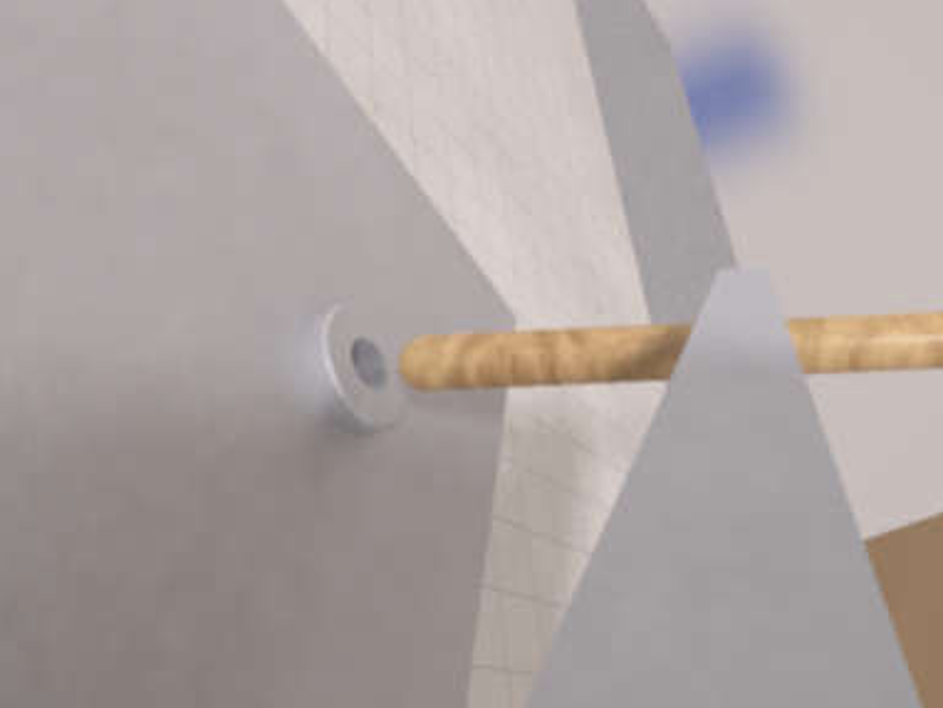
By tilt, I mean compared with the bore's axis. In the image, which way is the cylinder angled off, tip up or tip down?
Tip up

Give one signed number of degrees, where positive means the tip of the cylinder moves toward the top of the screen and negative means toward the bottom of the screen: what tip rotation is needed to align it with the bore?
-19.4

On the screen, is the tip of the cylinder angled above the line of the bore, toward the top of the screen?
Yes

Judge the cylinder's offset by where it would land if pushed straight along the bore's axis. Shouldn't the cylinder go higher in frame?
Yes

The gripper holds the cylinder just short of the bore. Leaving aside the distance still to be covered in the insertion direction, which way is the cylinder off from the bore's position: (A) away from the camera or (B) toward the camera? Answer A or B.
B

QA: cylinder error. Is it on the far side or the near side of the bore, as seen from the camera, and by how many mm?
Near side, 3.5 mm

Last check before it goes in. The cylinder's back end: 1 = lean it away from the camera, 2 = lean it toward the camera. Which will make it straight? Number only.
2

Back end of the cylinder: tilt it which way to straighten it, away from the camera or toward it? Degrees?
Toward the camera, 6.0°

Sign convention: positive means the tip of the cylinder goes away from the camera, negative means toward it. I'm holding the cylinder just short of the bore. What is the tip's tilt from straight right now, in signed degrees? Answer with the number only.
-6.0
